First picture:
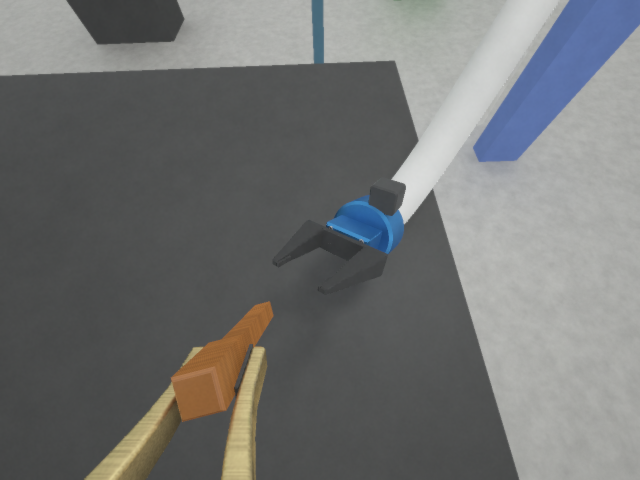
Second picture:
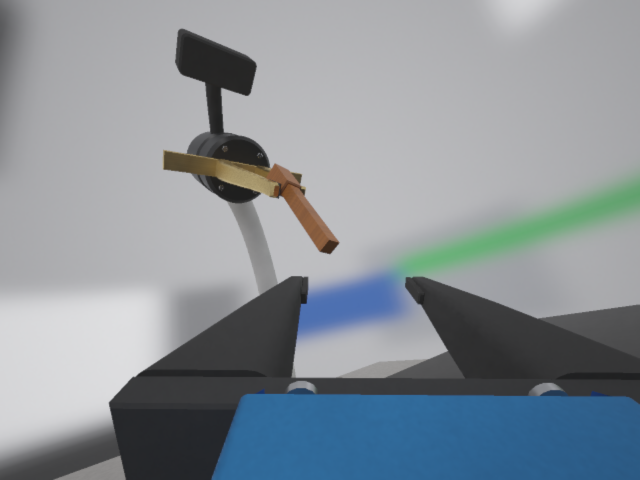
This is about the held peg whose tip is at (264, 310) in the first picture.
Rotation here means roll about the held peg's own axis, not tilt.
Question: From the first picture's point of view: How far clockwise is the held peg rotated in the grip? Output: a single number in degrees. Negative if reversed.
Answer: -14
